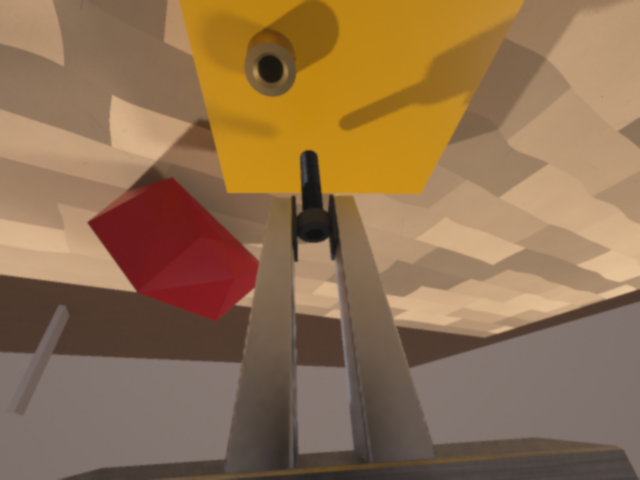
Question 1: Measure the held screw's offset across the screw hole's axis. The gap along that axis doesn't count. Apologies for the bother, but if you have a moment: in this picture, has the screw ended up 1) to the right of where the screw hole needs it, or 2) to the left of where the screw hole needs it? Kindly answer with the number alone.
1
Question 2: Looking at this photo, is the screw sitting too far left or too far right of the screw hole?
It's sitting too far right.
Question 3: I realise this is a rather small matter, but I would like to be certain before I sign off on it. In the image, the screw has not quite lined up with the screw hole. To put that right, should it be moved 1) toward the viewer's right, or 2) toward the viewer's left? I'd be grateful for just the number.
2
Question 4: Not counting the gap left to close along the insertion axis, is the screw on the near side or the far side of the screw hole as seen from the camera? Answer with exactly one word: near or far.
far
